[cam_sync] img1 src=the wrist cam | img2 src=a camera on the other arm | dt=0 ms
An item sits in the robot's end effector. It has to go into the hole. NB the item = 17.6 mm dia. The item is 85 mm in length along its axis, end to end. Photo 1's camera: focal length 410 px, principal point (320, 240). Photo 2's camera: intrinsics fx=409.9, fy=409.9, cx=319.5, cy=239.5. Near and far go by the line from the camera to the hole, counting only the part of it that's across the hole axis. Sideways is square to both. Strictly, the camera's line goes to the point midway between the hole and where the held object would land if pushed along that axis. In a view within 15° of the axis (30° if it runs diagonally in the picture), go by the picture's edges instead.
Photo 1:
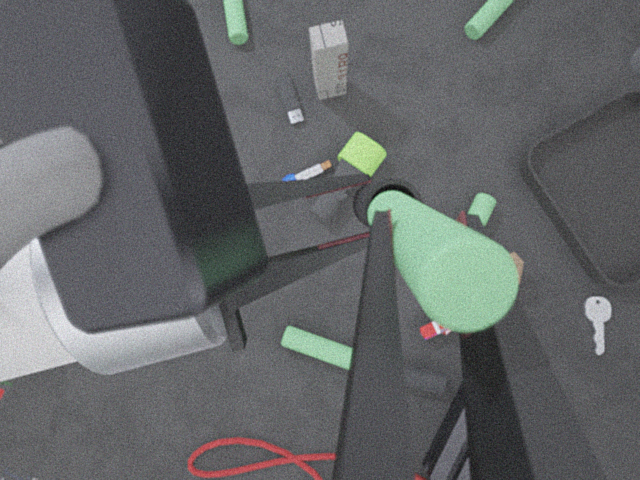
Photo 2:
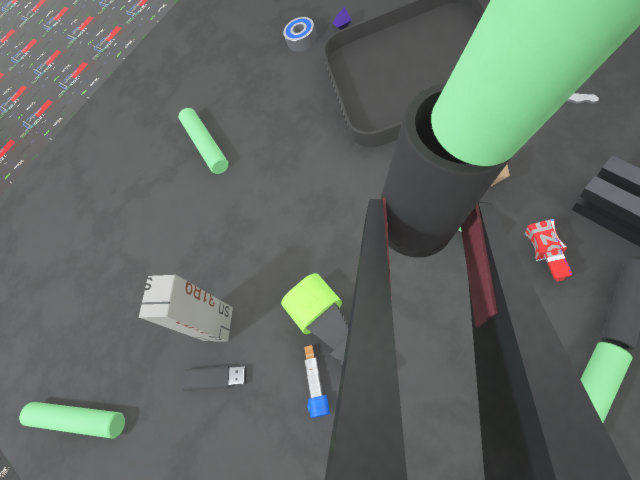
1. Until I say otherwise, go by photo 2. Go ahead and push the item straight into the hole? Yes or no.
No. Tilt the item's rear end 6 deg left, pivoting on its tip. Shift the item 2.5 mm left. Then push it straight in.
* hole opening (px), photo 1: (393, 208)
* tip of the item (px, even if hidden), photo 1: (391, 214)
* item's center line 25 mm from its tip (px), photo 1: (403, 226)
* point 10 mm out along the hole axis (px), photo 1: (398, 209)
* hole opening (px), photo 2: (461, 124)
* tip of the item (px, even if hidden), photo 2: (474, 128)
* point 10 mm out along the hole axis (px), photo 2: (480, 87)
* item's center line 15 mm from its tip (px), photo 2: (515, 71)
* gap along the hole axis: 0.9 mm
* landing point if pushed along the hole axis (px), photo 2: (472, 131)
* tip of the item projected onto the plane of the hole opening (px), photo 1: (390, 214)
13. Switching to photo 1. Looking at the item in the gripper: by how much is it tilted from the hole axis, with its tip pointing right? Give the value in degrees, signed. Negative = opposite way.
1
